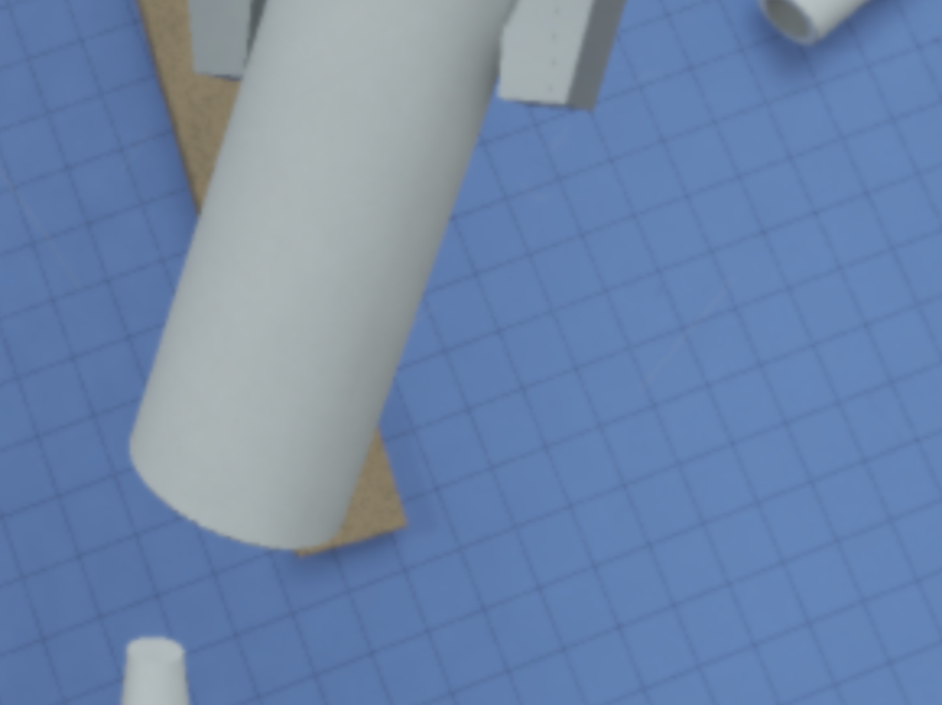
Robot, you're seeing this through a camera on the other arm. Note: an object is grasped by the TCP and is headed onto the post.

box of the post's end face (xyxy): [127, 637, 182, 663]
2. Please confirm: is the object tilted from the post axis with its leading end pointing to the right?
no
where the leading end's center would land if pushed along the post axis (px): x=234, y=536
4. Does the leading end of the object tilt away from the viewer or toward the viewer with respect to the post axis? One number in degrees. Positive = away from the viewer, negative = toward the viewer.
10
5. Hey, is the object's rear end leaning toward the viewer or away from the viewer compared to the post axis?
toward
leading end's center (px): x=234, y=480
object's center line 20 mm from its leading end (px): x=317, y=228
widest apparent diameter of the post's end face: 55 px
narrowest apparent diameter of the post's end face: 26 px
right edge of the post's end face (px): x=182, y=652
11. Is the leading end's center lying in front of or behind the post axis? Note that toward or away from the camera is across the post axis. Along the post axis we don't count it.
behind
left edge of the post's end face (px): x=127, y=648
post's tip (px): x=155, y=650
